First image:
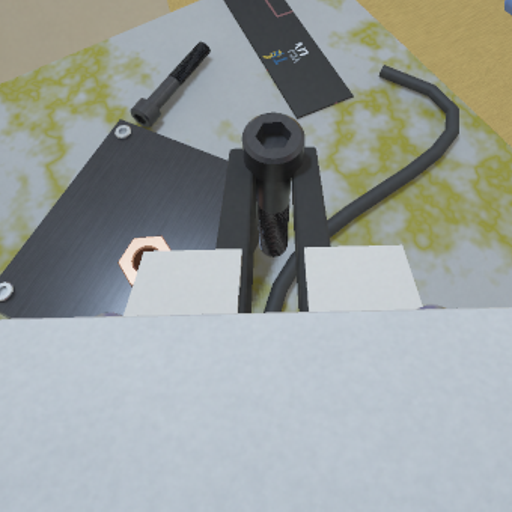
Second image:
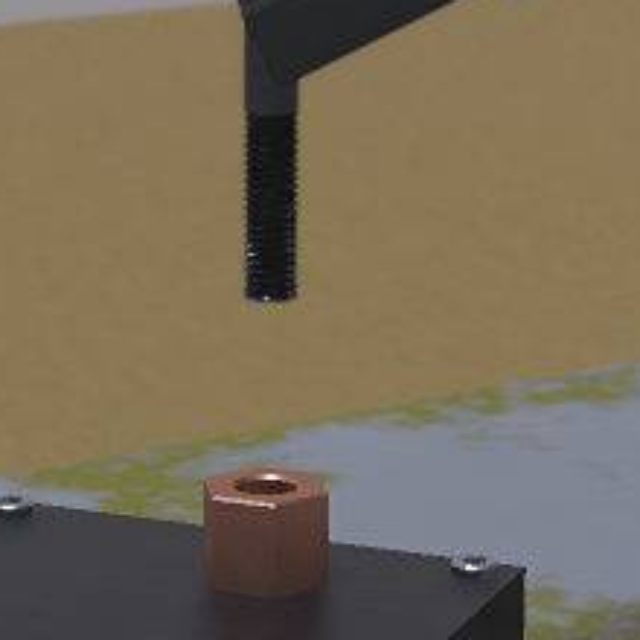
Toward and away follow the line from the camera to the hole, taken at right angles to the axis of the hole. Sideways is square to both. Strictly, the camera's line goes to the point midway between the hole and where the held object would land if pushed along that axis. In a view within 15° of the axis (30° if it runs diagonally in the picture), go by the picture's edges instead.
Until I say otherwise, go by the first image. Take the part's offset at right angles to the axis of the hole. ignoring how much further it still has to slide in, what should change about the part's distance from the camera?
make it farther
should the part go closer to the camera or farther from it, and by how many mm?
farther from the camera, 16.3 mm
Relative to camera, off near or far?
Near
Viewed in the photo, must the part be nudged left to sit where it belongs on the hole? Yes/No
Yes
